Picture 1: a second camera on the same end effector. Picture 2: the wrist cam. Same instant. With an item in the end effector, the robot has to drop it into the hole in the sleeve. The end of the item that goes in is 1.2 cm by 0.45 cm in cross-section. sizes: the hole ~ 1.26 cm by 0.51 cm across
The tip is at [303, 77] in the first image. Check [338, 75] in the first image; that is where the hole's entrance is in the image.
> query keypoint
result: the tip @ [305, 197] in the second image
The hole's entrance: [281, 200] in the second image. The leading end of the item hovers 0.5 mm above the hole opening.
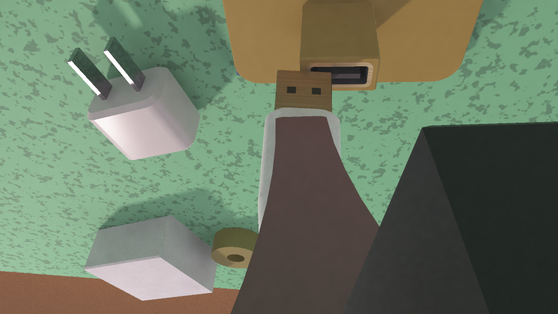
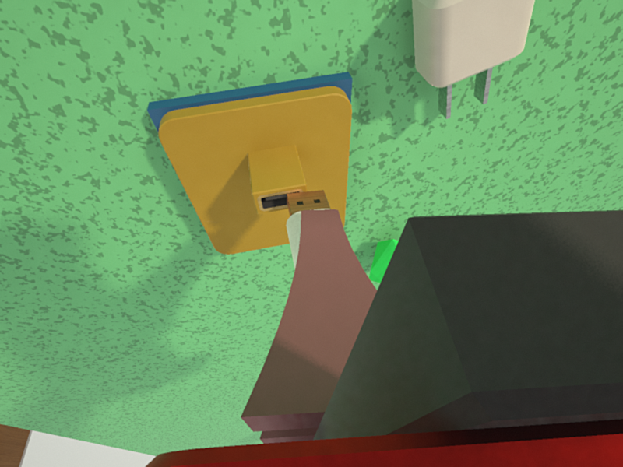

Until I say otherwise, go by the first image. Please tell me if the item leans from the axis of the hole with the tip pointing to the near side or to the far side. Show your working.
If it were straight, the item would be seen about 41° from end-on
It's seen about 48° from end-on
Its back end leans 48 - 41 = 7° to the far side, so its tip points to the near side
So: near side

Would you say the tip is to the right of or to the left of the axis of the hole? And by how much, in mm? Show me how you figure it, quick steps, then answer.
Tip at [303, 77], hole at [338, 75]
Gap along the axis ≈ 0.5 mm
Pushed straight in, it lands at [303, 75]
Its miss has a component of 35.0 px left
Scale that way ≈ 4.48 px/mm
Offset = 35.0 / 4.48 = 7.8 mm
So: left, 7.8 mm

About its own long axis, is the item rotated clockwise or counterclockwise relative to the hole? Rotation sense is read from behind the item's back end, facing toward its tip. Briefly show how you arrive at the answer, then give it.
Across its tip, its midline runs from [277, 75] to [330, 78]
Matched to the hole, that would run from [277, 77] to [330, 77]
So it's rolled about 5° clockwise
So: clockwise
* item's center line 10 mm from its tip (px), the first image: [302, 113]
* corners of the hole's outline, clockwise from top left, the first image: [310, 66], [368, 66], [366, 84], [310, 84]
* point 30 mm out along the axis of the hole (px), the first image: [343, 186]
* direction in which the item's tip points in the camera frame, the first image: [0.05, -0.86, 0.51]
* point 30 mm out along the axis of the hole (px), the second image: [296, 280]
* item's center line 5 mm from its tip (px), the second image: [308, 206]
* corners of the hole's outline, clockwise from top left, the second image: [260, 197], [299, 191], [301, 202], [263, 209]
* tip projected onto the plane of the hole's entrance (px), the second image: [305, 196]
